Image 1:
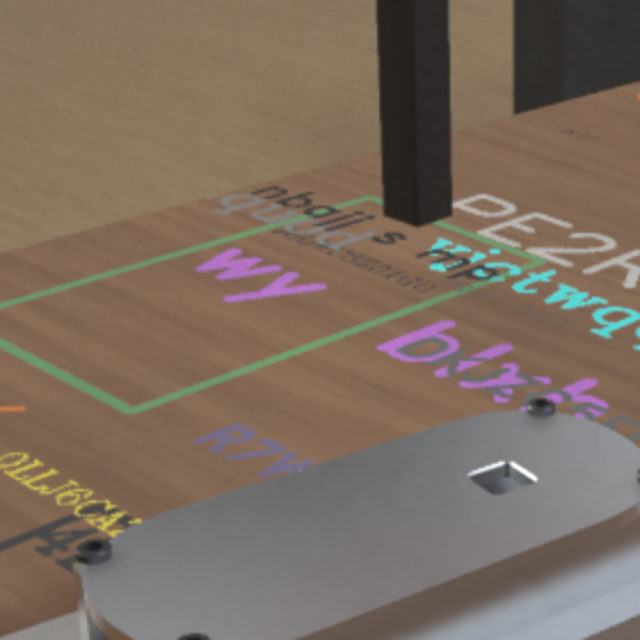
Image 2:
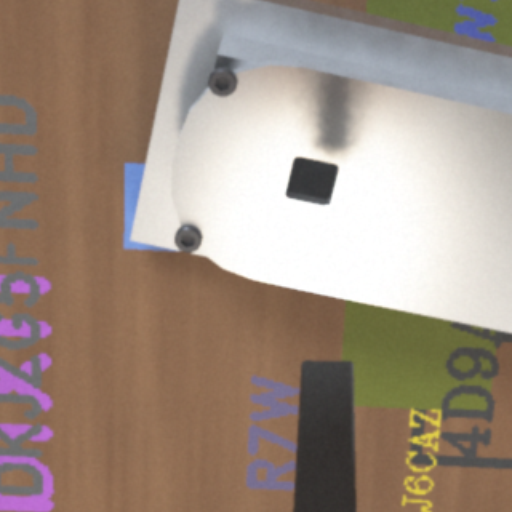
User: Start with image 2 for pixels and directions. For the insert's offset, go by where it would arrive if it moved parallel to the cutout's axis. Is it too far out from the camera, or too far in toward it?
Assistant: Too far out from the camera, 13.6 mm.

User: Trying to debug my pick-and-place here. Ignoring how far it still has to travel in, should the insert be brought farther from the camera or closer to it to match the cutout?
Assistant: Closer

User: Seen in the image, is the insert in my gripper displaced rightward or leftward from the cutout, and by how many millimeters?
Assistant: Rightward, 3.4 mm

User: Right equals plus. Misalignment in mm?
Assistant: 3.4 mm

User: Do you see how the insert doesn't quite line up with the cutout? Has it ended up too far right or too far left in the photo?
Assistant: It's ended up too far right.

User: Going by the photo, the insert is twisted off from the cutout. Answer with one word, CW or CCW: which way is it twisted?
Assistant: CCW

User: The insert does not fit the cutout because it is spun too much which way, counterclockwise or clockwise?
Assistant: counterclockwise

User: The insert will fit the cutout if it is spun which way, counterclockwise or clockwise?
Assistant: clockwise
